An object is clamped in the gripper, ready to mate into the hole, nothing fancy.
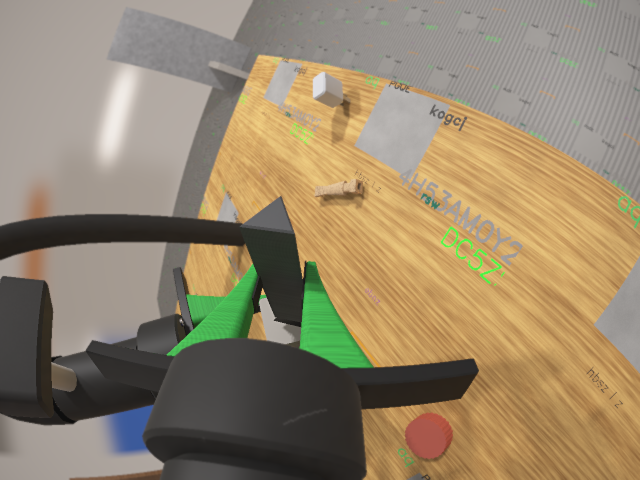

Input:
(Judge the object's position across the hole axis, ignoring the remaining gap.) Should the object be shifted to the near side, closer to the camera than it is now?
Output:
No

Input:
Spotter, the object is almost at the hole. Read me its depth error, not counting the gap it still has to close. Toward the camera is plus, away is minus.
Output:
+2 mm

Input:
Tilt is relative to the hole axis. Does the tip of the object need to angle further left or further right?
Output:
Further left

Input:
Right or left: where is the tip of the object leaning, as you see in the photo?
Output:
right

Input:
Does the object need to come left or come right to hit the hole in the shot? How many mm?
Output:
Left, 2 mm
